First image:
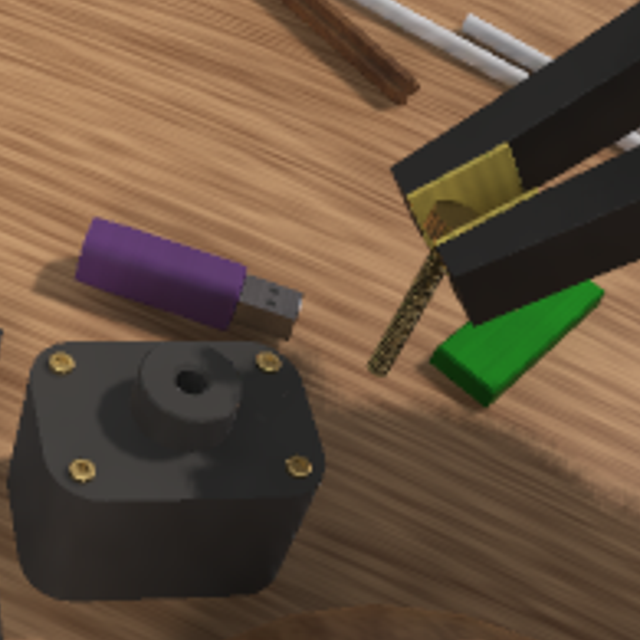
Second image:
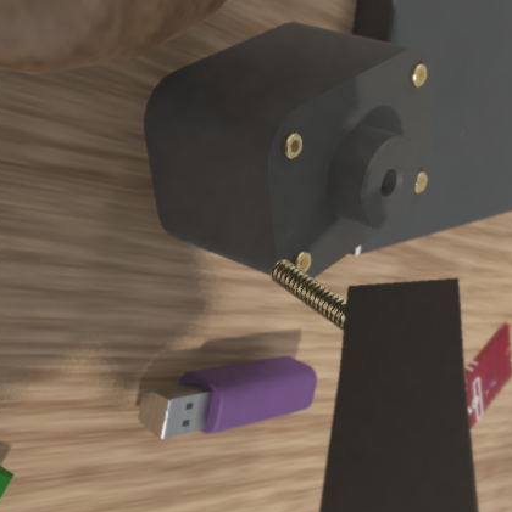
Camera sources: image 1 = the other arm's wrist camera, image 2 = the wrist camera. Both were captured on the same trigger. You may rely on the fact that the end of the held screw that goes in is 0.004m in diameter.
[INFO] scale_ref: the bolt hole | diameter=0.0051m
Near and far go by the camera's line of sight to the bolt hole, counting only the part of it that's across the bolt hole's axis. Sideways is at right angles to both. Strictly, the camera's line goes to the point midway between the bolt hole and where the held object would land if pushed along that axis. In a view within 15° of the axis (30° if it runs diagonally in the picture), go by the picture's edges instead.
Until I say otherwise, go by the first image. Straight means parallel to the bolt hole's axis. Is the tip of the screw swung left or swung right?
It's swung left.
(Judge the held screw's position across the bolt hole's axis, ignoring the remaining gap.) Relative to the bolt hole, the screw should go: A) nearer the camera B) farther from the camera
A
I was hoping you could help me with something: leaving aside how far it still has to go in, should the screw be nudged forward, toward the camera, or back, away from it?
forward
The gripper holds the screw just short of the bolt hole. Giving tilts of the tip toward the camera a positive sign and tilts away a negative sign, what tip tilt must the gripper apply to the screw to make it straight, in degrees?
-10.0°
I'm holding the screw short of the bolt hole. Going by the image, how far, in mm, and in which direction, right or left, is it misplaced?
27 mm, right
